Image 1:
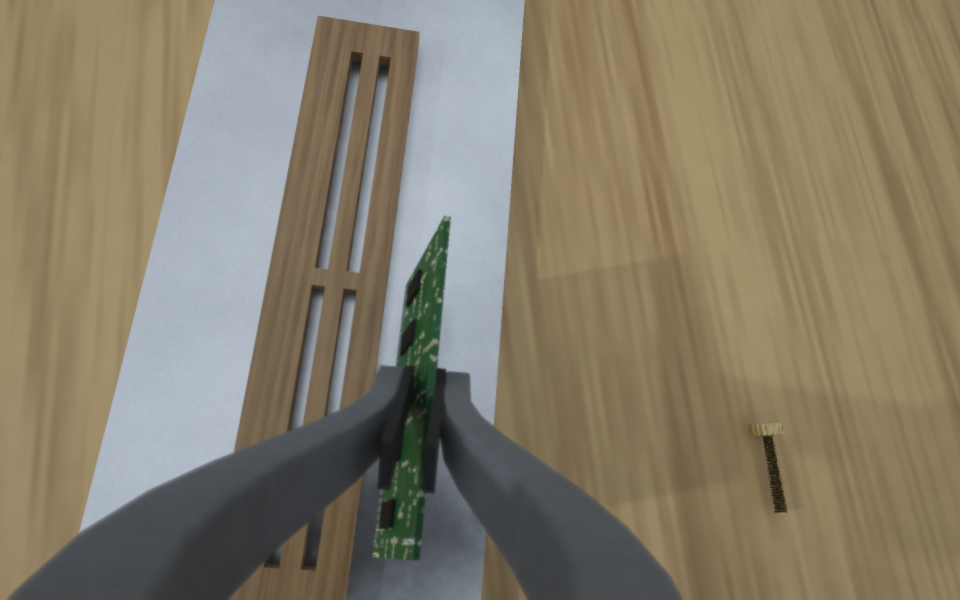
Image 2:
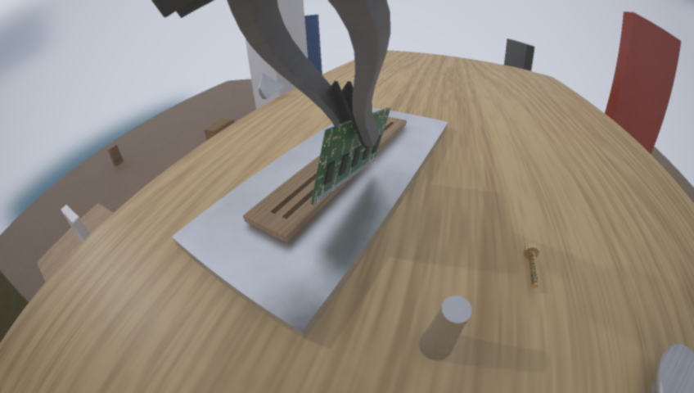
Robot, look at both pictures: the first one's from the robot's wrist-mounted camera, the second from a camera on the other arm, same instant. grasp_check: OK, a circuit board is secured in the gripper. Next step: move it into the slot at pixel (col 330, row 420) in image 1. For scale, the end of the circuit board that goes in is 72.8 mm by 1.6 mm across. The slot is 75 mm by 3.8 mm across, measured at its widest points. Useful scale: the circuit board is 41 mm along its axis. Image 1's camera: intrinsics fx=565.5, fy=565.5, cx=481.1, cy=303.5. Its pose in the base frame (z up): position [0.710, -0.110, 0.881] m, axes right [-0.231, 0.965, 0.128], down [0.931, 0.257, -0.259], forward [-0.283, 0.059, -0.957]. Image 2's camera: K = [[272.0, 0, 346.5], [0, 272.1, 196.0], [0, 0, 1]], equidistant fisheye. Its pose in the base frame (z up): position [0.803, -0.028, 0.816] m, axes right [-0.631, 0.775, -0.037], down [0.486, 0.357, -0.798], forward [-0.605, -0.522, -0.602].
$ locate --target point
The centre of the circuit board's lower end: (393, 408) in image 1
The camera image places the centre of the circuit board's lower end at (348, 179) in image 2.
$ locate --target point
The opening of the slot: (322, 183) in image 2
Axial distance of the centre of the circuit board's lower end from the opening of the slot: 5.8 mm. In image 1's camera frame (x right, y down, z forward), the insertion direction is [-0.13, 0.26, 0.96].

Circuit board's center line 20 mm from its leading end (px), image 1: (410, 390)
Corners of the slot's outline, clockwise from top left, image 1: (343, 288), (356, 289), (315, 570), (300, 569)
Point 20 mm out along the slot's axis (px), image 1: (319, 415)
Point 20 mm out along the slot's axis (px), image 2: (319, 155)
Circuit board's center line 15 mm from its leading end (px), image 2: (353, 157)
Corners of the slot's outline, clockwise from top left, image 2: (281, 217), (349, 157), (353, 158), (286, 219)
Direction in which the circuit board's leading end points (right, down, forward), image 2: [-0.22, 0.80, 0.57]
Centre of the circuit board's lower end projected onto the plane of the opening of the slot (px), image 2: (348, 186)
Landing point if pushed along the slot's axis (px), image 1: (393, 410)

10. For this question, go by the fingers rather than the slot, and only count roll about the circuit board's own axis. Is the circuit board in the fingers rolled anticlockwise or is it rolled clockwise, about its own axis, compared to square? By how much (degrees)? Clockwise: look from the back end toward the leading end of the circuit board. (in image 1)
Anticlockwise, 1°

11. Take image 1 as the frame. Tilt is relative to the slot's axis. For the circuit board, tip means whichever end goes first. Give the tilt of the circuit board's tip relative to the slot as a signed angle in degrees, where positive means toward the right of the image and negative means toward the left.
-13°

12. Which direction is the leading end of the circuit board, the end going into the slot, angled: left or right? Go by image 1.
left

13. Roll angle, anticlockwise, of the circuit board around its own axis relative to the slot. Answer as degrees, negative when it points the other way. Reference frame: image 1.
-1

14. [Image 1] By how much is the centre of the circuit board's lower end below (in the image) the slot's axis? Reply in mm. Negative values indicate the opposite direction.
-2.9

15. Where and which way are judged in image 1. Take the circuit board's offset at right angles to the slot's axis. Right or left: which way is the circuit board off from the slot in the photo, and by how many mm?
Right, 16.9 mm

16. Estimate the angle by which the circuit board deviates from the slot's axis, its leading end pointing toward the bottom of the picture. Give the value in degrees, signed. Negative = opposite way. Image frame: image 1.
8

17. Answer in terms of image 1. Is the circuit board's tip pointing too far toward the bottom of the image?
Yes

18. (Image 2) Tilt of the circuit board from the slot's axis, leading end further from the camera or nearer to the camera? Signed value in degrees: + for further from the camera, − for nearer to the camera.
0
